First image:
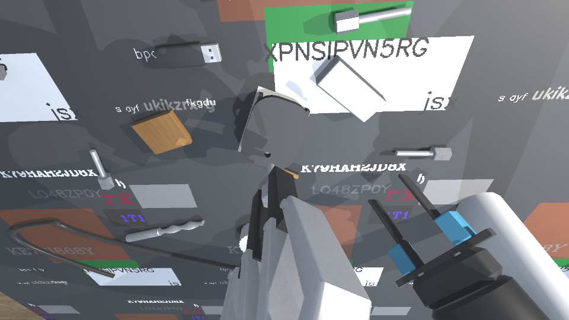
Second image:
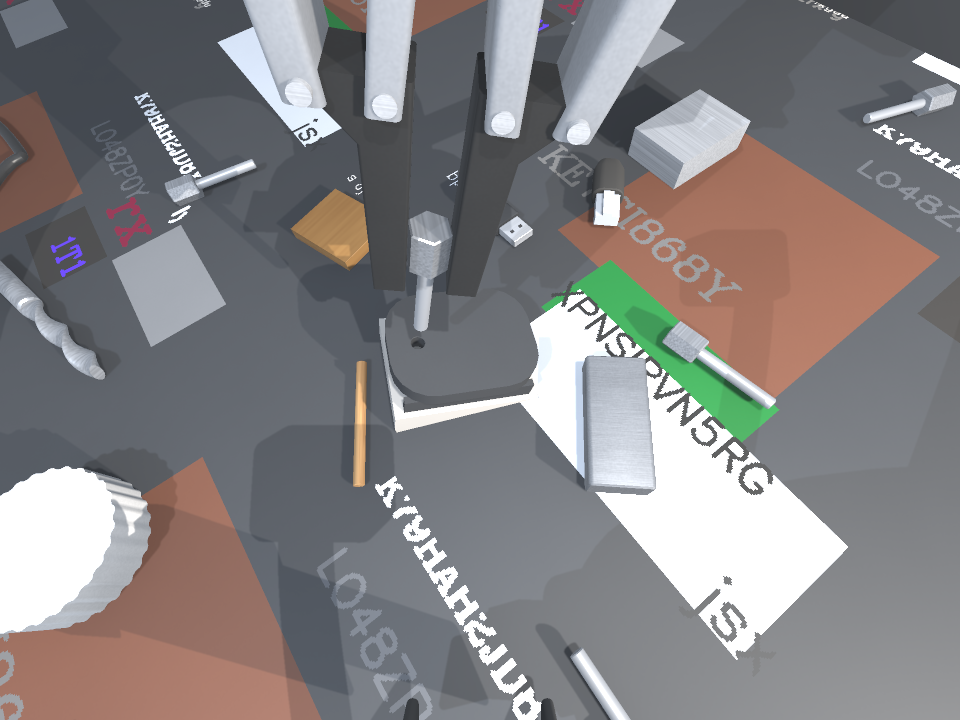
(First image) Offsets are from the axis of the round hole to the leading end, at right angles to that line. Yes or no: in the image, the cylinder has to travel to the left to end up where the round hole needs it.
Yes
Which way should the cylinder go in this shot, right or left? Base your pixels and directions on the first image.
It should go left.
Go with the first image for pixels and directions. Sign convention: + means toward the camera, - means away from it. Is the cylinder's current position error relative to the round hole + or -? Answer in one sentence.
The error is -.
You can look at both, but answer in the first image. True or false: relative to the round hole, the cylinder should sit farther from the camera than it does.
False
